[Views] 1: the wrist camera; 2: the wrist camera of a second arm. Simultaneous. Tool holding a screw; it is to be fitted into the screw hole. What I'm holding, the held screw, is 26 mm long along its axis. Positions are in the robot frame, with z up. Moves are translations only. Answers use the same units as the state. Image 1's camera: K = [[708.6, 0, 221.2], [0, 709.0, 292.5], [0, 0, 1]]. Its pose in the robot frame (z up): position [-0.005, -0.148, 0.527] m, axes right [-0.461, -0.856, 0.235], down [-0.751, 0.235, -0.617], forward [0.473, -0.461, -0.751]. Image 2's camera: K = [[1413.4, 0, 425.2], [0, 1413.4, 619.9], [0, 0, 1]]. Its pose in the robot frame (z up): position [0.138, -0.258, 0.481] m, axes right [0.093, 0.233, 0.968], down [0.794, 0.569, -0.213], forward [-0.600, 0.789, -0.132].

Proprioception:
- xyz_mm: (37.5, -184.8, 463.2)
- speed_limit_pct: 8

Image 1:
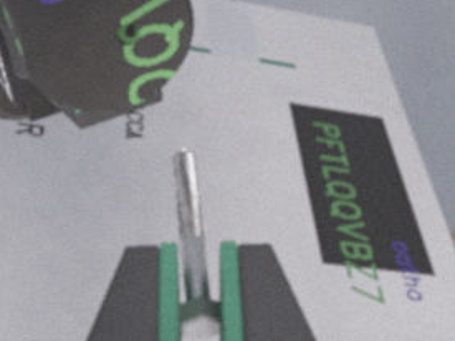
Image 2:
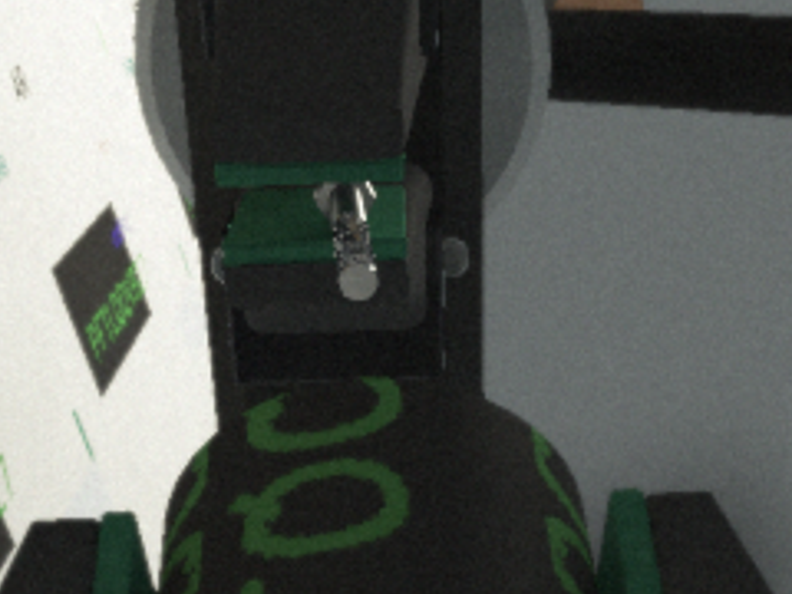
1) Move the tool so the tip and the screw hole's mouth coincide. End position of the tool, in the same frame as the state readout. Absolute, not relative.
(62.9, -187.8, 464.2)
